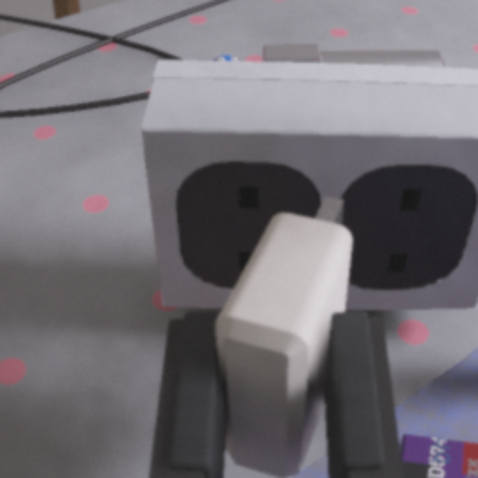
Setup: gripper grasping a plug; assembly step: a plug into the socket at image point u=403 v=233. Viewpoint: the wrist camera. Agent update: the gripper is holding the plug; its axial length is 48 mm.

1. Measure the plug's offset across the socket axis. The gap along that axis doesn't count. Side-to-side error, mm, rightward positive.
-17.5 mm

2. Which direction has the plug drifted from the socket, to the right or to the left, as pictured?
It has drifted to the left.

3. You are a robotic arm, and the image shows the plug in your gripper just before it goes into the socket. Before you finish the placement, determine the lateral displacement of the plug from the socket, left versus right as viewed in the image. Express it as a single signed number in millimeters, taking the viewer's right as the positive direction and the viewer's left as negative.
-17.5 mm

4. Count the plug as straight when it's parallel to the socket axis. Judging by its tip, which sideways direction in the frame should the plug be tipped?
Left

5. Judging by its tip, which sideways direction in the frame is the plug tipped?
Right

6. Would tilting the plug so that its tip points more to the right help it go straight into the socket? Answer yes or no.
no

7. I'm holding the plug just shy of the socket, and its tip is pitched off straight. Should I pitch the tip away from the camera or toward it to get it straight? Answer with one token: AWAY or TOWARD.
TOWARD

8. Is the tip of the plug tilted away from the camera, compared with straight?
Yes

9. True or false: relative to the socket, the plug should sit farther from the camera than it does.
True

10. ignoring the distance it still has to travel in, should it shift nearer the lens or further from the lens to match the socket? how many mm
further from the lens, 13.5 mm

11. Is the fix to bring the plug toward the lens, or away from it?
Away from the lens, 13.5 mm.
